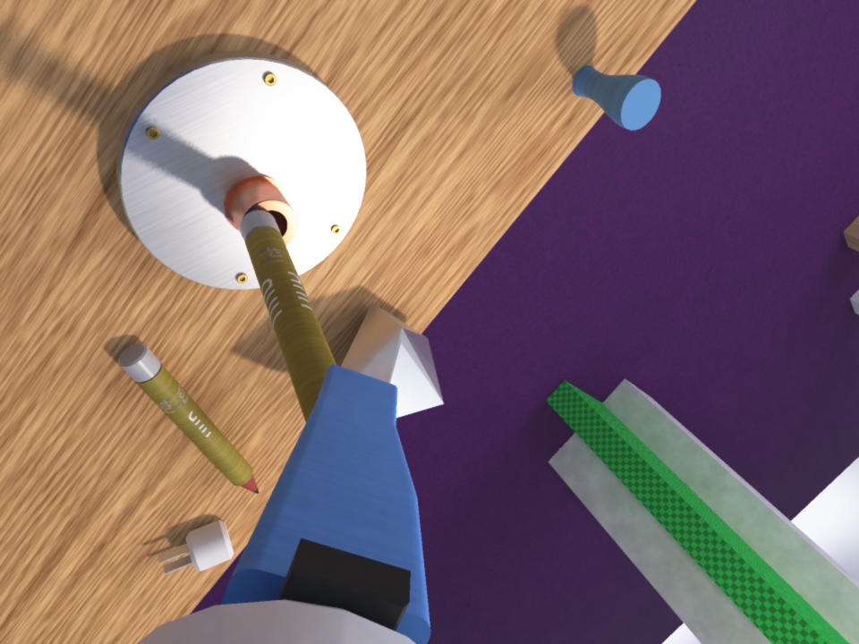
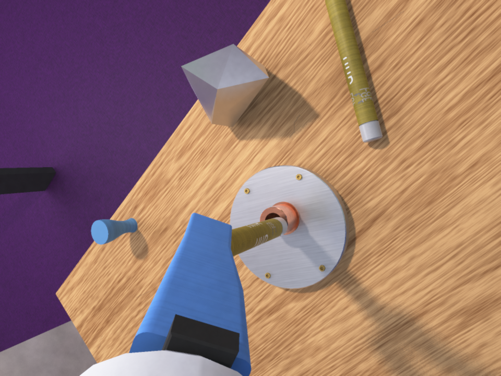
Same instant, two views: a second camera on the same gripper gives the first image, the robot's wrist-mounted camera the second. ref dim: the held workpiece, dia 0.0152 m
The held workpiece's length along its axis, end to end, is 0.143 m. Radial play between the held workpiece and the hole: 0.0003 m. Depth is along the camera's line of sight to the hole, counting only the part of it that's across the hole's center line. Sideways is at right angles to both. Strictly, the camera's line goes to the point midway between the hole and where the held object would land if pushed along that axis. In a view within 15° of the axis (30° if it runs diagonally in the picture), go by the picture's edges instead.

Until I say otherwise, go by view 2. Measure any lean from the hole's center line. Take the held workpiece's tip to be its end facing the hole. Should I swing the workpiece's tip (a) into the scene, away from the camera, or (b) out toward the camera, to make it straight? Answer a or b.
b
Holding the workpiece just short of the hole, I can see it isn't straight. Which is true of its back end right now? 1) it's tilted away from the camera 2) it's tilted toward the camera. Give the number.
2
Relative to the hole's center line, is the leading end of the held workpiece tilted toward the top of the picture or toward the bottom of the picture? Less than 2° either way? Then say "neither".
neither
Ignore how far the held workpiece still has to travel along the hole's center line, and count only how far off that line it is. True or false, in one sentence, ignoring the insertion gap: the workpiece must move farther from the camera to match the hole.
True, it must move farther from the camera.
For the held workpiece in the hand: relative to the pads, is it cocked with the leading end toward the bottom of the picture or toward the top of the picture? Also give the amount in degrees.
Down, 10°
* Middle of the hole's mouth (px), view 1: (270, 226)
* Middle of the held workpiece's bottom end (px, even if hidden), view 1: (257, 224)
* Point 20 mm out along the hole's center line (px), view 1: (283, 247)
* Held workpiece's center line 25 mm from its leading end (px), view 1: (269, 256)
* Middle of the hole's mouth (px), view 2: (273, 222)
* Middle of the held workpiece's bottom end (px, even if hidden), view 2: (278, 226)
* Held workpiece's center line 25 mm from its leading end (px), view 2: (268, 229)
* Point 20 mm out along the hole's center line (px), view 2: (263, 226)
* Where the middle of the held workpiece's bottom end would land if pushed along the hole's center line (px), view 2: (279, 226)
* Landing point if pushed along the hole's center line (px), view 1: (257, 223)
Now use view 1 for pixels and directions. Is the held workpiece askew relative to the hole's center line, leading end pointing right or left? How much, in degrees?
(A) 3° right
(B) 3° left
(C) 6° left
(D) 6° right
D
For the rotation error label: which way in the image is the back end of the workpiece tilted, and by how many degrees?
Left, 6°
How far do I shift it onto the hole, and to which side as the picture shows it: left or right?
4 mm to the right
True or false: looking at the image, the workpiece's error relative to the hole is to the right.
False
